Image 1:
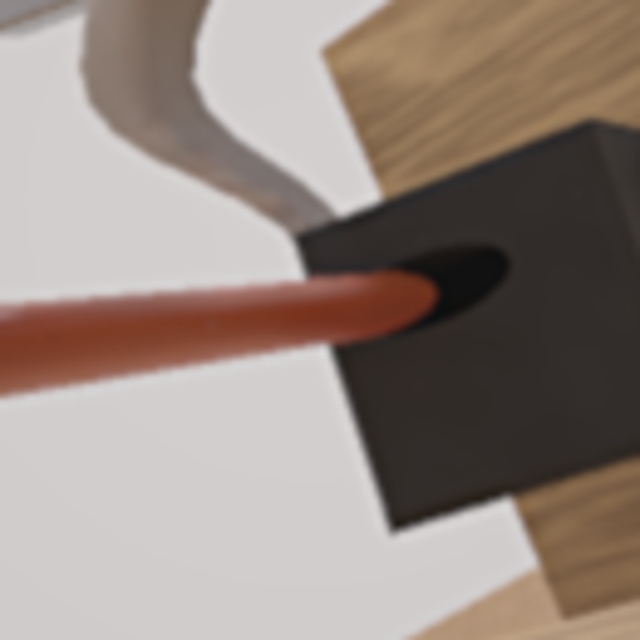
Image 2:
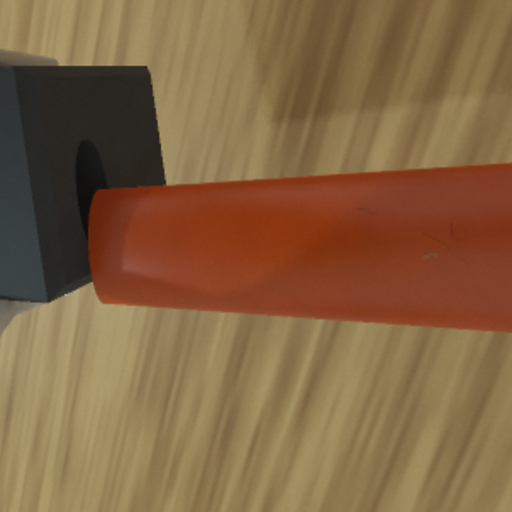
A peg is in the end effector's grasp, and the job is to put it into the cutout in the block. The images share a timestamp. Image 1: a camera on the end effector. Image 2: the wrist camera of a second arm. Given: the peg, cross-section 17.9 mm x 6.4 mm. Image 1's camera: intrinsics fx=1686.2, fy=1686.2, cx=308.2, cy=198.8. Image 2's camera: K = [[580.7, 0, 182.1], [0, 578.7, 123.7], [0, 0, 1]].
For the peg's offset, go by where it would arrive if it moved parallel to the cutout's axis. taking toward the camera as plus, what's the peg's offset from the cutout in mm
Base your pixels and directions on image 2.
-1 mm
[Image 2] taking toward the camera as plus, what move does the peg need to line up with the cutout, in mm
+1 mm
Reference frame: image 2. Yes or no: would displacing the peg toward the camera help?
Yes
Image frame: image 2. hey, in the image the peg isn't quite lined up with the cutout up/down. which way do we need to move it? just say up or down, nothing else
up
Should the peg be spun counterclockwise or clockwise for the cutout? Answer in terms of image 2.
Counterclockwise
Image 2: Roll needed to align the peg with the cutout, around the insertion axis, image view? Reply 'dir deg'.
ccw 8
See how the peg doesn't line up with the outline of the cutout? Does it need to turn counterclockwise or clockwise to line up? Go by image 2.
counterclockwise
